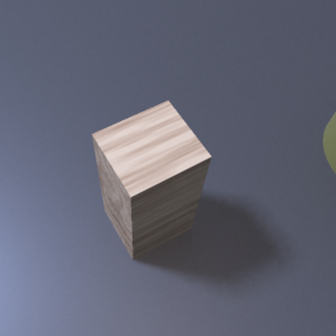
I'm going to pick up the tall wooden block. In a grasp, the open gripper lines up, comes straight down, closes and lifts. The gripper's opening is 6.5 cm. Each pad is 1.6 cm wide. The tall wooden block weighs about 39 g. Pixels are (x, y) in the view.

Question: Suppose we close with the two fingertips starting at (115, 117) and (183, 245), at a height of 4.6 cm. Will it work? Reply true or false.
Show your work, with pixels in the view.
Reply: Way in: clear.
The fingers overlap it by 2.1 cm from their tips.
Width at the pads: 3.0 cm
Once gripped, the pads press on it head-on.
Weight: about 39 g
Center of mass: (148, 188), 0.2 cm horizontally from the middle of where it's gripped
The pads can hold that.
Answer: true
